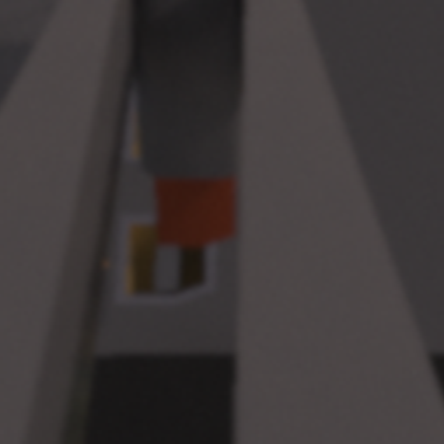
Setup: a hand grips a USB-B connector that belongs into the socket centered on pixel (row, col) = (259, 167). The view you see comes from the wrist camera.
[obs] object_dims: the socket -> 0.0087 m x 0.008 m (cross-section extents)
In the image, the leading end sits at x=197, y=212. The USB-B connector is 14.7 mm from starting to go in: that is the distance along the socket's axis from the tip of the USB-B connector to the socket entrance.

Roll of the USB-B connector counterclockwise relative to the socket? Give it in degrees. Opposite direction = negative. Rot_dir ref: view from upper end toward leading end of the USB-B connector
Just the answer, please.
0

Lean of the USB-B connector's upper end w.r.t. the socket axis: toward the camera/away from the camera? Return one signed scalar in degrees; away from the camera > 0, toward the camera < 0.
0

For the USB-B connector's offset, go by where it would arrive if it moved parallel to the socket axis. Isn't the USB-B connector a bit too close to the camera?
Yes
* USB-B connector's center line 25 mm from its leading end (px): x=192, y=36
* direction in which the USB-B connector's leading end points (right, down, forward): [-0.01, 0.78, 0.63]
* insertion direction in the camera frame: [-0.01, 0.78, 0.63]
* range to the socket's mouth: 22.8 cm
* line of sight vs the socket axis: 36 degrees
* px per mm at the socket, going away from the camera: 8.4
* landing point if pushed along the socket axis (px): x=200, y=304
